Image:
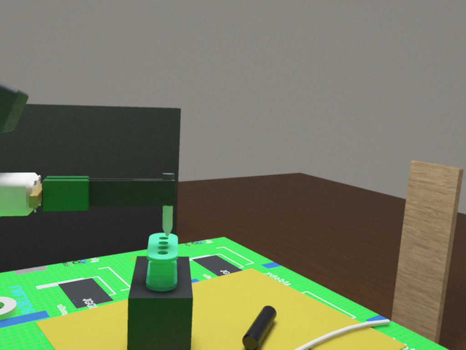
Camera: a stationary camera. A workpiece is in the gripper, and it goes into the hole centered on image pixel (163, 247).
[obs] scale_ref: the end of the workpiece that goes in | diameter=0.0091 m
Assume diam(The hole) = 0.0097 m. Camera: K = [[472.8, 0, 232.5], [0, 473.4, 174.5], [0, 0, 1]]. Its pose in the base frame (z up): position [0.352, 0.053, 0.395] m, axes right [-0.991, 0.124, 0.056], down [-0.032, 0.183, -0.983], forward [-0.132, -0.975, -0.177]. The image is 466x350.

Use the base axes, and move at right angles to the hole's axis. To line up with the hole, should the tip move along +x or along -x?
+x

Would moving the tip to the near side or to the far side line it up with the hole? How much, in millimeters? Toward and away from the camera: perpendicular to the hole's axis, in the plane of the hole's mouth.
Hard to tell from this view: somewhere between 18.0 mm to the near side and 5.0 mm to the near side. I'd look again from closer, or from another side.

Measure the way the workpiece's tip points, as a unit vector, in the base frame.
[-0.02, 0.09, -1.00]

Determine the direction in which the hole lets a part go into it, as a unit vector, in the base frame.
[0.00, 0.00, -1.00]

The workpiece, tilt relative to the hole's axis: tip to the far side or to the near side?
near side

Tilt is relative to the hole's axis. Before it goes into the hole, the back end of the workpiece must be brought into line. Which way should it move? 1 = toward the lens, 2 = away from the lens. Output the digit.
1
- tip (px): (167, 236)
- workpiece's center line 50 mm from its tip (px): (168, 183)
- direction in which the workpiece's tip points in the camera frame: [-0.03, 1.00, 0.09]
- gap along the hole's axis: 8.6 mm
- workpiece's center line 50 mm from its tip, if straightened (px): (169, 184)
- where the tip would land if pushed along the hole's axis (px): (167, 245)
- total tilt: 5.1 degrees
